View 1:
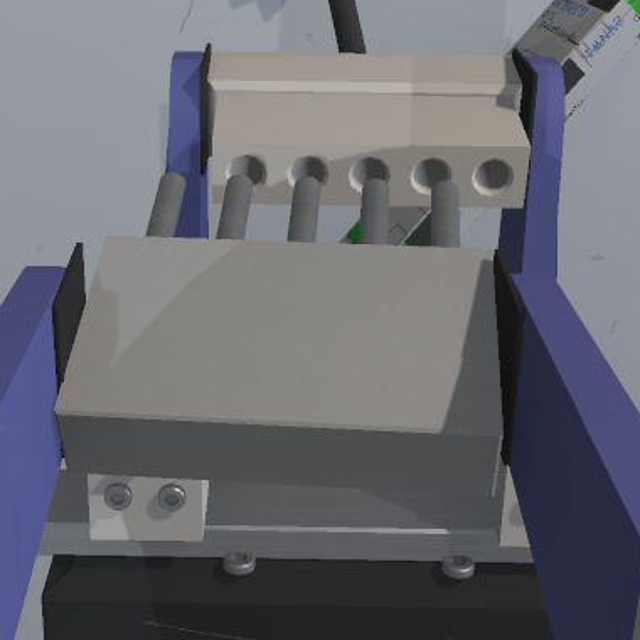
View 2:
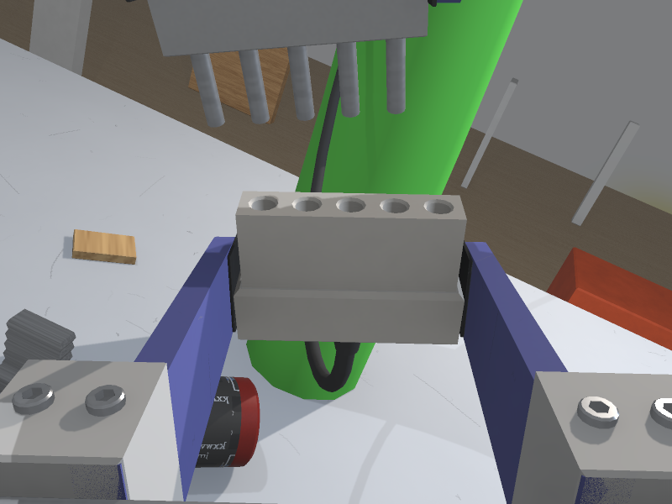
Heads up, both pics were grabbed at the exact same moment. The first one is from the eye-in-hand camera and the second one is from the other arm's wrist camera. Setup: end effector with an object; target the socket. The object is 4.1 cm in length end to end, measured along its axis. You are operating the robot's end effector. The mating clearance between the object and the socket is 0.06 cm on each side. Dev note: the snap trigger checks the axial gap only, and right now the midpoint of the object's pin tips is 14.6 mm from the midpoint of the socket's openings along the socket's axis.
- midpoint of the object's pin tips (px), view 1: [307, 186]
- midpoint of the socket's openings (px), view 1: [369, 175]
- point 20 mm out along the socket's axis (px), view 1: [378, 252]
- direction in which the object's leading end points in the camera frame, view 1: [0.09, -0.66, 0.74]
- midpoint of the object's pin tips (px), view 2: [305, 115]
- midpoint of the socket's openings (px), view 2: [350, 204]
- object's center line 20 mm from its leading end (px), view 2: [291, 4]
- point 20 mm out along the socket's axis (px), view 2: [353, 98]
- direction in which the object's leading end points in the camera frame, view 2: [0.07, 0.71, 0.70]
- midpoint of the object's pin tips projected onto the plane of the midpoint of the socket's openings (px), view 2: [306, 189]
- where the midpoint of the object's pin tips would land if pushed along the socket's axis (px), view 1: [306, 134]
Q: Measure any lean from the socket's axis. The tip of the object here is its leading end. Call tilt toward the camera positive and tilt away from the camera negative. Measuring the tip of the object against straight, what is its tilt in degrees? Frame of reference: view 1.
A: +10°
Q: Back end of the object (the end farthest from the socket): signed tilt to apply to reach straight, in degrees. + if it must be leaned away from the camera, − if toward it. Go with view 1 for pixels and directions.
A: -10°
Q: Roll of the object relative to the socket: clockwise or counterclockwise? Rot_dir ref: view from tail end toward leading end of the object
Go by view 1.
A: counterclockwise
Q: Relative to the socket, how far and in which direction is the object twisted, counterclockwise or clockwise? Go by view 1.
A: It's twisted 2° counterclockwise.
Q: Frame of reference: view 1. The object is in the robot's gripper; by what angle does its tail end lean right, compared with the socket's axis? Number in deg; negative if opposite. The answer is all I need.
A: -6
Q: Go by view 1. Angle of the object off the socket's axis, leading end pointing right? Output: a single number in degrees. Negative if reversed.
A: 6
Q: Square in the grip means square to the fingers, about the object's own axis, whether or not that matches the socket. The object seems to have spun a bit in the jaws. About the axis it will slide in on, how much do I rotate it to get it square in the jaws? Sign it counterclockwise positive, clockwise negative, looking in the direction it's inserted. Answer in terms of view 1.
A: -2°
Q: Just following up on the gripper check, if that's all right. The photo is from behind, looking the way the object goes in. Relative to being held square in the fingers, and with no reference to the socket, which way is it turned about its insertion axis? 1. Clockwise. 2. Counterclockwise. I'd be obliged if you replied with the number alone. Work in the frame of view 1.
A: 2
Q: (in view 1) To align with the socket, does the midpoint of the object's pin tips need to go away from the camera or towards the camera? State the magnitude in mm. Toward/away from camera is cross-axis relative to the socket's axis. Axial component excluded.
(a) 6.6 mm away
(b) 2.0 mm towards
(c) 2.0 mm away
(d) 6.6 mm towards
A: a
